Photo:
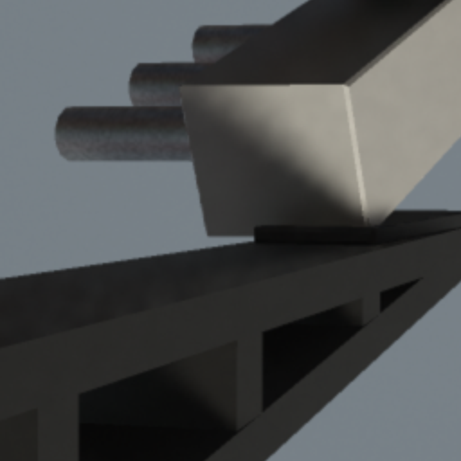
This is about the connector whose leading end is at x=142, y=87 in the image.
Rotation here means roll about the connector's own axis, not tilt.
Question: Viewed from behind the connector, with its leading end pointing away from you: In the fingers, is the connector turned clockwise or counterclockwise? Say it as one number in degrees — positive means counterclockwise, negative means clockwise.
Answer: 20
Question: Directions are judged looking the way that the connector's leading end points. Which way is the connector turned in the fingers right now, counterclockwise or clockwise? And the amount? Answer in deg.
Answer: Counterclockwise, 20°
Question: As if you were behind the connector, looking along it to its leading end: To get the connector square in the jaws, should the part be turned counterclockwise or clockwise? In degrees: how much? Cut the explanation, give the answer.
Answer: Clockwise, 20°
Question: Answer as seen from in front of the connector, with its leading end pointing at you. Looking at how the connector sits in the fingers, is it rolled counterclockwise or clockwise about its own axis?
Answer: Clockwise
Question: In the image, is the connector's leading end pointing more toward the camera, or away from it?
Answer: Away
